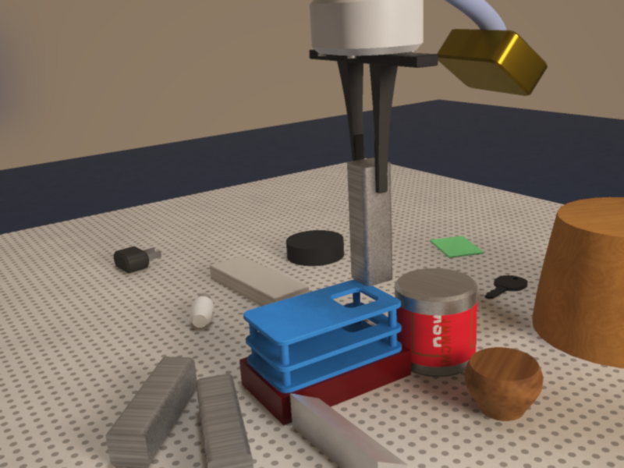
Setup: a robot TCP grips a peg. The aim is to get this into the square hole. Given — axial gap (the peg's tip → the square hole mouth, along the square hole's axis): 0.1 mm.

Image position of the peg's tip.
x=371, y=278
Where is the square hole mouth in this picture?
x=354, y=297
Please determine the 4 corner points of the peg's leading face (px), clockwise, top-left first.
x=349, y=276, x=376, y=269, x=394, y=279, x=367, y=287
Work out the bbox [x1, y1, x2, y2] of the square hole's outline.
[329, 287, 379, 308]
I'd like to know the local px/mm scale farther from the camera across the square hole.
0.7
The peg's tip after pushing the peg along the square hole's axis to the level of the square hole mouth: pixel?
x=371, y=278
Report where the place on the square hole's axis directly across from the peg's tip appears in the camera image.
x=354, y=297
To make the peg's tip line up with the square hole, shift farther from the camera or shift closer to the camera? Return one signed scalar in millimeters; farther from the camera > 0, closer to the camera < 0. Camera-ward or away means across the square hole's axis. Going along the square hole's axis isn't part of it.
-29.9
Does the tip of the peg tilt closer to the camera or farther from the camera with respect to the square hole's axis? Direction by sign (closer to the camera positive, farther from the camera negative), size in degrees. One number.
0
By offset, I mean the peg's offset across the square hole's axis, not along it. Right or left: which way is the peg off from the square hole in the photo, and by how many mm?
Right, 11.5 mm
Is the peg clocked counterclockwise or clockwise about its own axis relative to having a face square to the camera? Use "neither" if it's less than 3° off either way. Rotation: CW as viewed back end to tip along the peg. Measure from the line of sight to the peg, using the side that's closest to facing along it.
counterclockwise
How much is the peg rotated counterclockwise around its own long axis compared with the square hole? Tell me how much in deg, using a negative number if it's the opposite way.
-3
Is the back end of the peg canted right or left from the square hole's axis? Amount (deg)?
0°
